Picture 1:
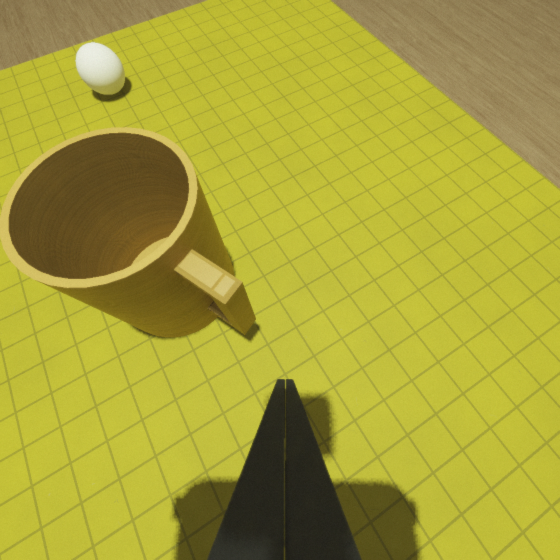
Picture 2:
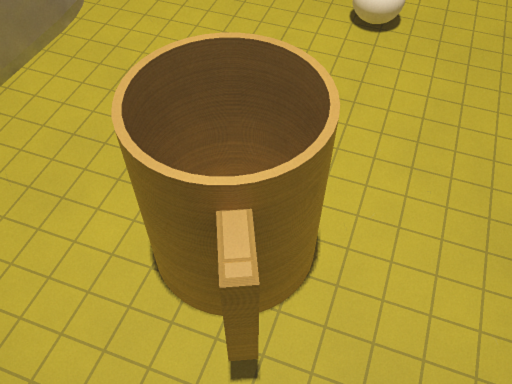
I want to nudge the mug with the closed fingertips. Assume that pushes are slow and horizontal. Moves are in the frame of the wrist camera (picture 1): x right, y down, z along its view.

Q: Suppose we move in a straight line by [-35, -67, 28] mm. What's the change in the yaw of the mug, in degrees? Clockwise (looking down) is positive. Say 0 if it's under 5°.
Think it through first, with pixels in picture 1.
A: The push goes from [285, 383] to [220, 244].
In picture 1, it goes mostly up.
The center of mass is at [162, 261]. Projected to the push's height, it's at [151, 249].
The push's line passes right of the center of mass.
Pushing up, right of the center of mass, turns it counterclockwise.
Answer: -23

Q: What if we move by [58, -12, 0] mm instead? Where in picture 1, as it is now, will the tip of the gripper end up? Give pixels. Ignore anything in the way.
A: [412, 358]

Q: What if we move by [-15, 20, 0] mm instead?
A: [251, 427]

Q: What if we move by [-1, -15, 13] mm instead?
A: [282, 343]

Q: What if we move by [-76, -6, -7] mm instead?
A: [110, 374]

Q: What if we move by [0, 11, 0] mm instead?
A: [285, 407]

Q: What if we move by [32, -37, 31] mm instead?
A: [340, 297]

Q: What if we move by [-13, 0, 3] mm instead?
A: [256, 381]

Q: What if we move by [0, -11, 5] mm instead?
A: [285, 355]
